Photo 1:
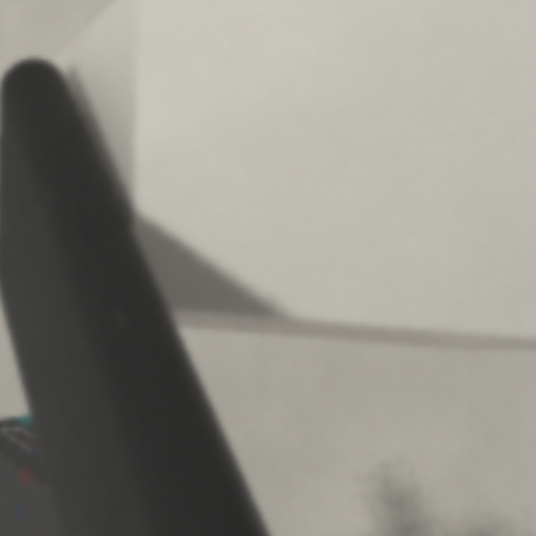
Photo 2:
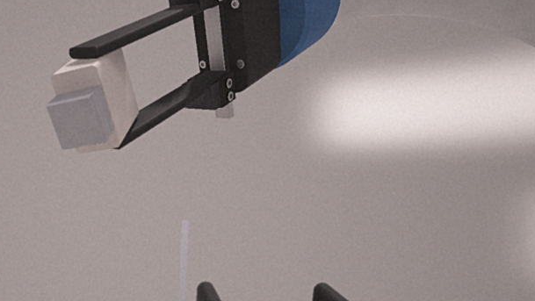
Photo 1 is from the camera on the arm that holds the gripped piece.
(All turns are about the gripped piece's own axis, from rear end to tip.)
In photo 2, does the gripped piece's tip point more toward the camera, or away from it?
toward
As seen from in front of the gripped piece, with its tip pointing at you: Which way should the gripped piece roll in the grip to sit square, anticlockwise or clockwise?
clockwise
